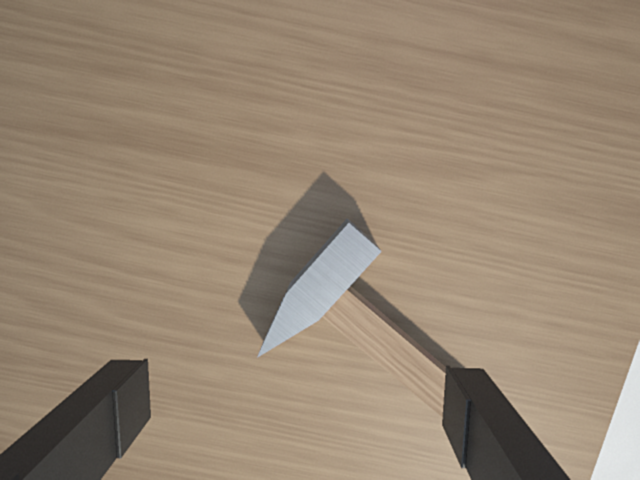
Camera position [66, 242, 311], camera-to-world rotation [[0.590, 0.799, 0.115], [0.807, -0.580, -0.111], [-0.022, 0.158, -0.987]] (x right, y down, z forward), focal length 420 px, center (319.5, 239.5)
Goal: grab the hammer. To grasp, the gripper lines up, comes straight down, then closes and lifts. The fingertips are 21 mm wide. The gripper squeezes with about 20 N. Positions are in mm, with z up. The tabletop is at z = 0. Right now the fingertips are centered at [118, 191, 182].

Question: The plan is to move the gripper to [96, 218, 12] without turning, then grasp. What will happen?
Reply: It slips out as the fingers close.

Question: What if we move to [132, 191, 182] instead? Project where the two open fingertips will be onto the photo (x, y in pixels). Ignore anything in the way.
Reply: [176, 420] and [467, 427]

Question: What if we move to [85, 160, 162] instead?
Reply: [57, 337] and [312, 343]

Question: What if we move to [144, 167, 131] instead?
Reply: [194, 401] and [402, 406]

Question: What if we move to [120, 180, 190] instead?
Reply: [119, 422] and [425, 430]

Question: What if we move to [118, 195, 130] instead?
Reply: [206, 324] and [421, 329]

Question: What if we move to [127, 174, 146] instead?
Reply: [169, 383] and [398, 388]
